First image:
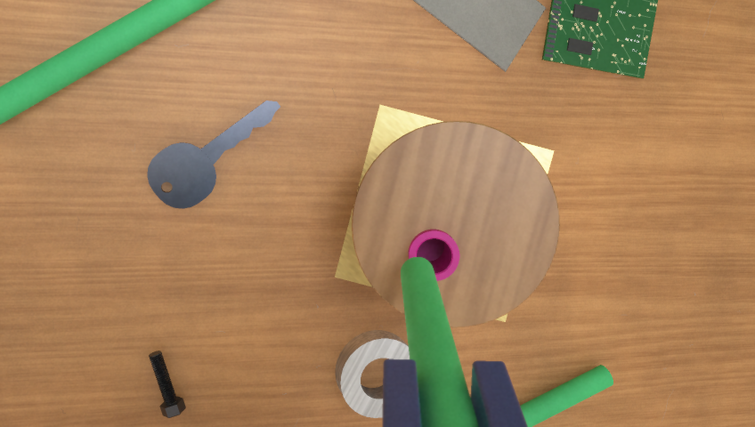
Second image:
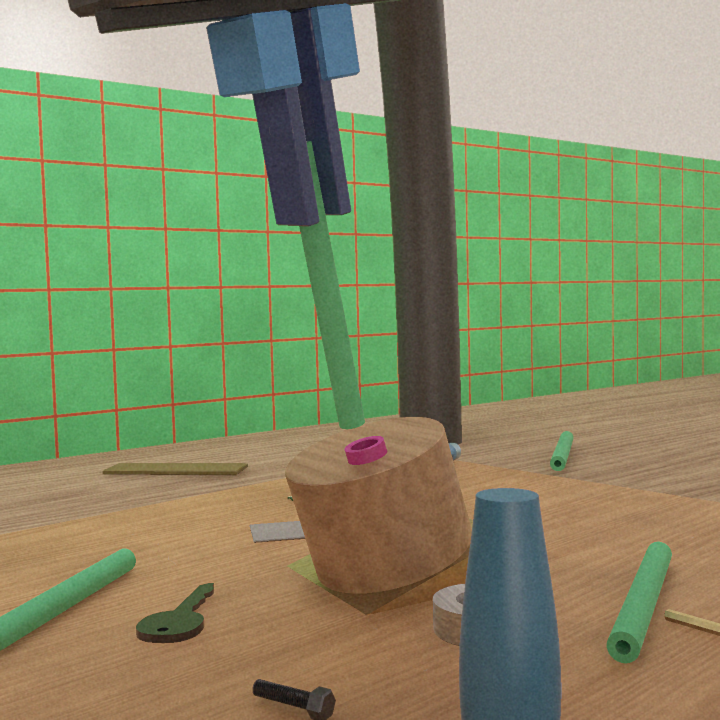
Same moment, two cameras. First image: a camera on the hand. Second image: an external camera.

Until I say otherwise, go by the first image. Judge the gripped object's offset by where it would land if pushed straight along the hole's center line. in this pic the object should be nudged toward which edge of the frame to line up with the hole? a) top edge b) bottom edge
a
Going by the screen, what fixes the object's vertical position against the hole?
Bring it higher
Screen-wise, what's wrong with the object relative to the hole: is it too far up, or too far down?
It's too far down on the screen.
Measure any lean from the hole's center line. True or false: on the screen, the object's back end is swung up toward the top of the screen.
False
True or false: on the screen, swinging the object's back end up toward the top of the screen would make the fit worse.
False
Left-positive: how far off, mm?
6 mm
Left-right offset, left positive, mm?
6 mm
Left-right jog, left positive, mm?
-6 mm
